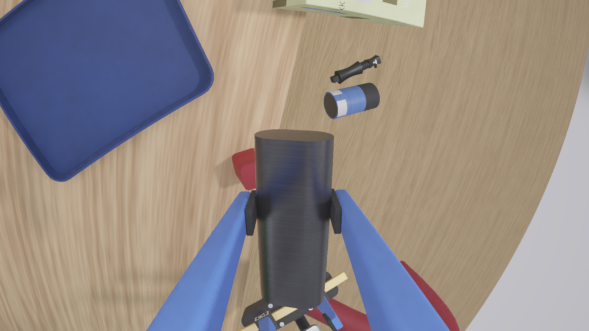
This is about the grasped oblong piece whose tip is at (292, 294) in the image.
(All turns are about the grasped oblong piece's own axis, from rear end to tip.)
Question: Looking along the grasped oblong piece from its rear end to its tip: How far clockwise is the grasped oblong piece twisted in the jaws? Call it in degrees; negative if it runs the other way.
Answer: 13.3

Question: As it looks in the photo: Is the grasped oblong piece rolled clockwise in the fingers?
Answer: yes

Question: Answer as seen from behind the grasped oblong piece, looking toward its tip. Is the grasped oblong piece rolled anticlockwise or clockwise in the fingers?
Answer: clockwise

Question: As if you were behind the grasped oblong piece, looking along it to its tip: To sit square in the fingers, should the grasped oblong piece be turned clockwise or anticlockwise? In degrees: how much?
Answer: 13.3 deg anticlockwise
